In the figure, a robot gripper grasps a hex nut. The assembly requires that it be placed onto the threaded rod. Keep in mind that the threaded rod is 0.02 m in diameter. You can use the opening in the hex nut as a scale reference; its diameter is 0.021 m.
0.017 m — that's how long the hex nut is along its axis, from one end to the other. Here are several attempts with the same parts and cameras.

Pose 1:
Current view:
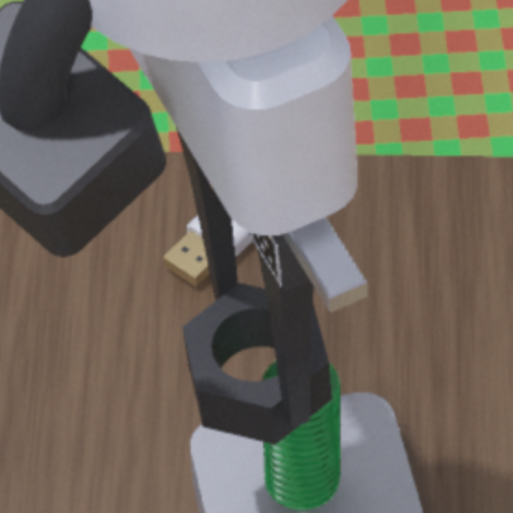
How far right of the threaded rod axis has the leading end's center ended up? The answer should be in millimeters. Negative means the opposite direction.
-10.0
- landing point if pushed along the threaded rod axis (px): [260, 399]

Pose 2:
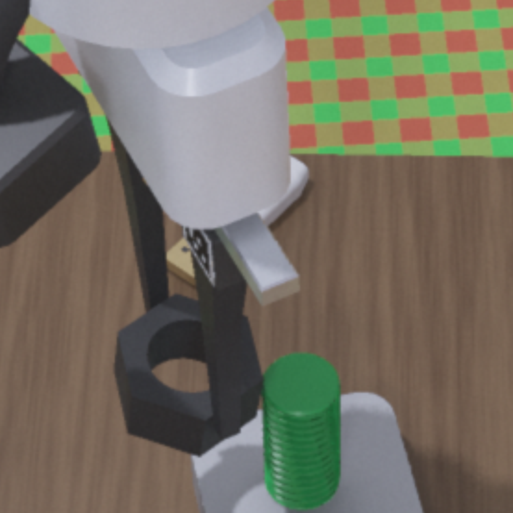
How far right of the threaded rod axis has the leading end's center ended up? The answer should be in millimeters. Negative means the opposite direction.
-28.6
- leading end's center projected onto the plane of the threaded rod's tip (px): [185, 401]

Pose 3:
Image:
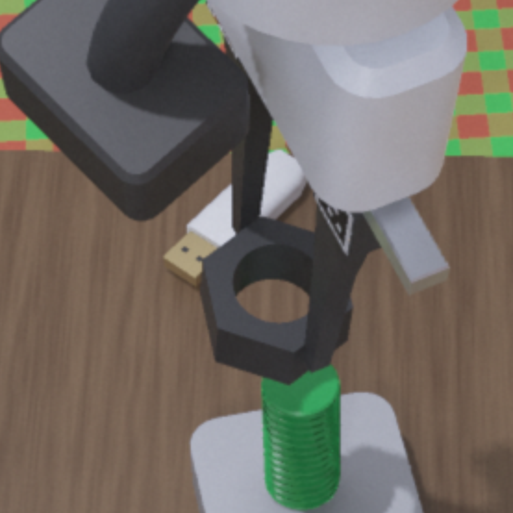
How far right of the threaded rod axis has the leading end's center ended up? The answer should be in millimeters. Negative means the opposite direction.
-6.2
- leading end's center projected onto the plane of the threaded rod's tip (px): [275, 391]

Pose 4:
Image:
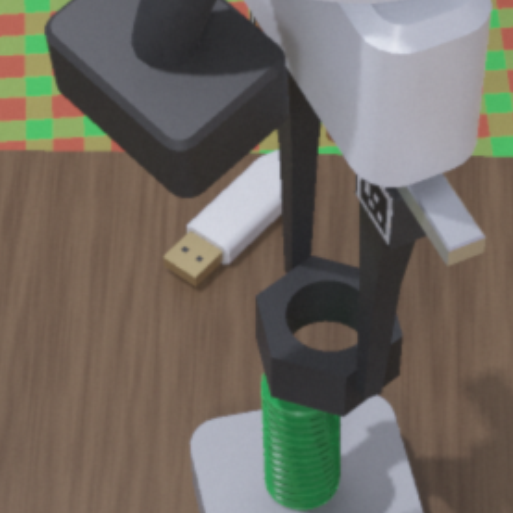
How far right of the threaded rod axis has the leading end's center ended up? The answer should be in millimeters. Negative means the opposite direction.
6.5
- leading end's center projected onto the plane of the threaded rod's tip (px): [327, 377]

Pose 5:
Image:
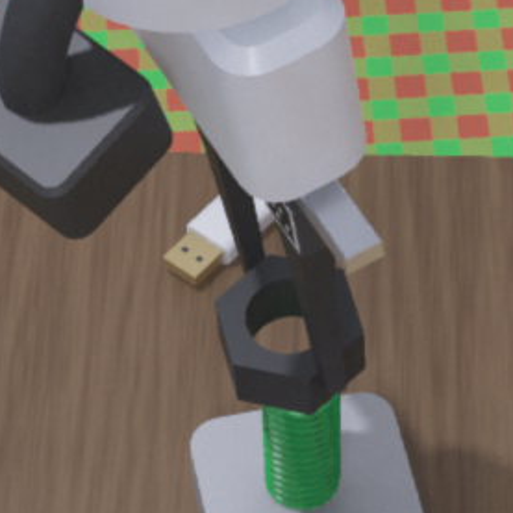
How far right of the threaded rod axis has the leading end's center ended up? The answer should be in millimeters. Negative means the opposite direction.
-2.0
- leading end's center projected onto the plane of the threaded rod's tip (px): [292, 382]

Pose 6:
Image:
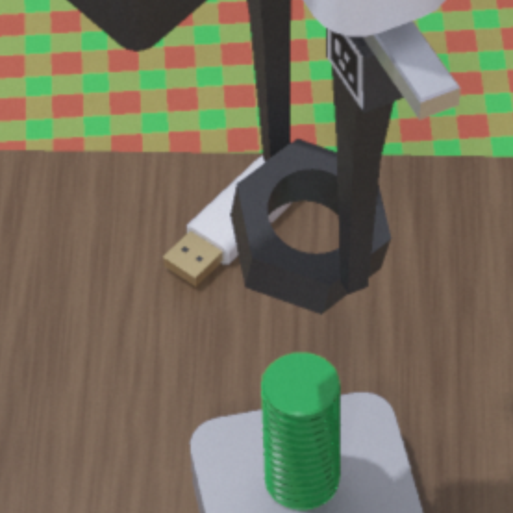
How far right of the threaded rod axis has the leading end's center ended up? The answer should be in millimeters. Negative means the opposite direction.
1.6
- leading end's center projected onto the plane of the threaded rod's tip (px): [307, 385]
